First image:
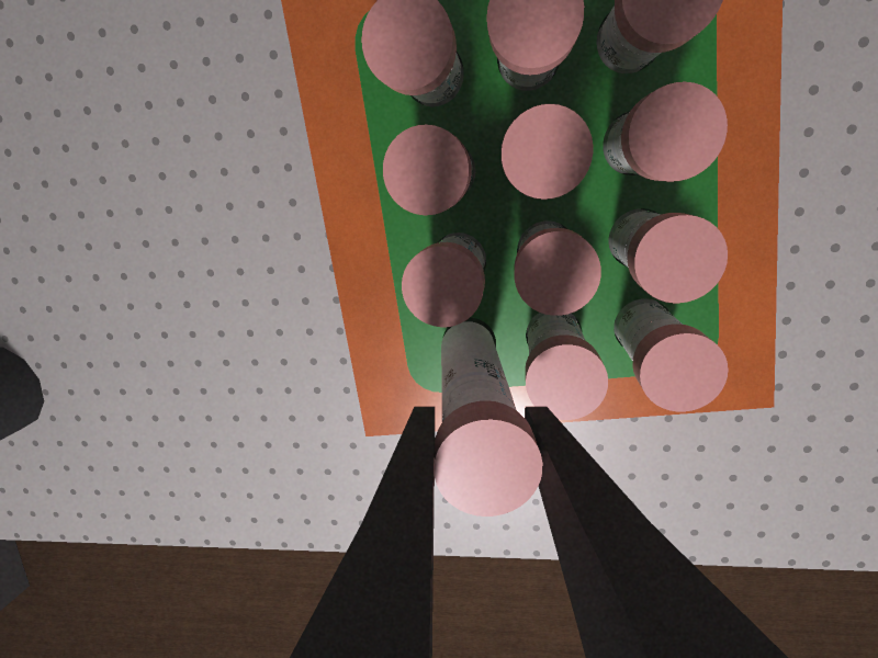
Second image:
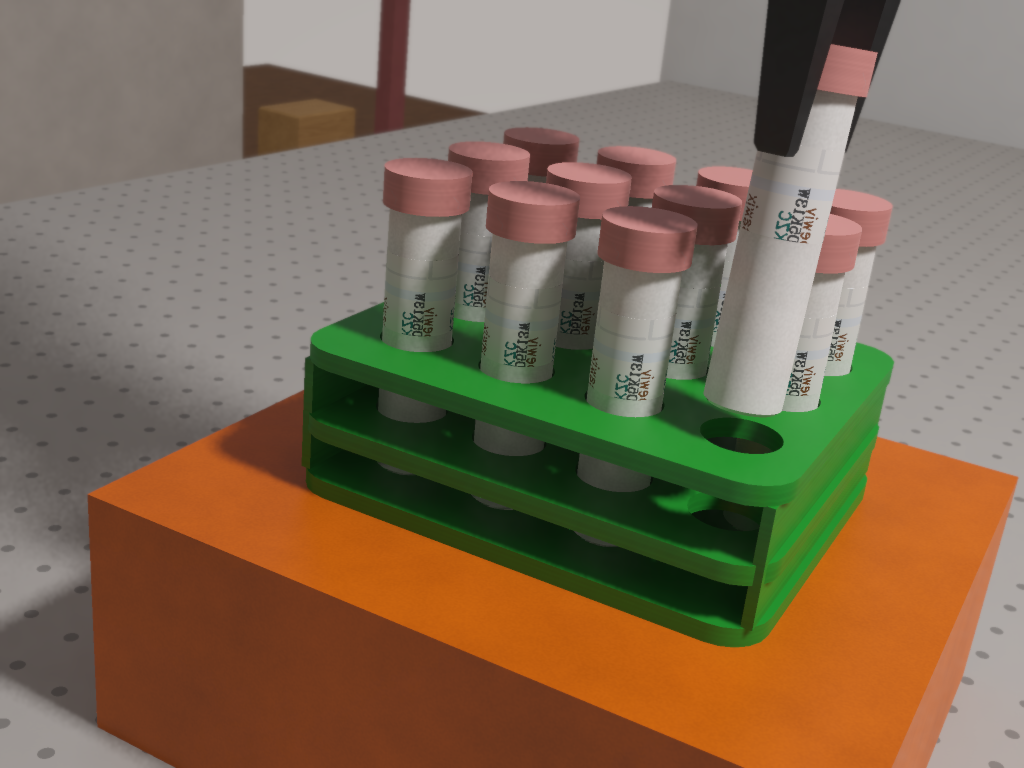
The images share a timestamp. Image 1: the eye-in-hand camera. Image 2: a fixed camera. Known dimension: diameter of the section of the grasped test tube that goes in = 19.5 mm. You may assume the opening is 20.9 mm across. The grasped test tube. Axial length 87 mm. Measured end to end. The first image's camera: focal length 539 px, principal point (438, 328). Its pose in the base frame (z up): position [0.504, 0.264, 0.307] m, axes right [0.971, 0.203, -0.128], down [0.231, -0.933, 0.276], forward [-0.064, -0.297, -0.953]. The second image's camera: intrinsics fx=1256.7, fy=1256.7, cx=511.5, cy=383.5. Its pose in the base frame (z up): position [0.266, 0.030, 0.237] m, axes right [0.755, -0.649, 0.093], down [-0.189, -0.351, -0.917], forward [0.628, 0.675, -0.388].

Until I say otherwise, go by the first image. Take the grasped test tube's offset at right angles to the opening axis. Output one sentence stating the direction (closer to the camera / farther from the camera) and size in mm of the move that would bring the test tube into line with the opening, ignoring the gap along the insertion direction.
Move it 1.4 mm farther from the camera.

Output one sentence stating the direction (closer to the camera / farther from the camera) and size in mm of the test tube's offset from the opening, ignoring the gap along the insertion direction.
The test tube is 1.4 mm closer to the camera.

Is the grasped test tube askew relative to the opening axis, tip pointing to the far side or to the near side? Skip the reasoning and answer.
far side

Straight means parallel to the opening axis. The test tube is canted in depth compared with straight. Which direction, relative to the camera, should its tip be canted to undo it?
Toward the camera
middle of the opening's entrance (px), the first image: (469, 343)
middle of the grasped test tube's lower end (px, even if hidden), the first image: (467, 346)
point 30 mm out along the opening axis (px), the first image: (462, 370)
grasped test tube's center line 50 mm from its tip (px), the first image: (476, 400)
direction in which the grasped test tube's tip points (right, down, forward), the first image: [0.00, -0.27, 0.96]
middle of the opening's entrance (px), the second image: (741, 435)
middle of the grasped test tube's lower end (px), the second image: (741, 404)
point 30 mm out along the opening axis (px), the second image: (762, 322)
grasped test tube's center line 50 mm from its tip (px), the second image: (787, 205)
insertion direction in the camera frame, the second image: [-0.09, 0.92, 0.39]
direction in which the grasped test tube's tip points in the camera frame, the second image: [-0.17, 0.94, 0.29]
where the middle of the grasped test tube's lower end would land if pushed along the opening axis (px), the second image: (736, 433)
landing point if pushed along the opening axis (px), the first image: (469, 340)
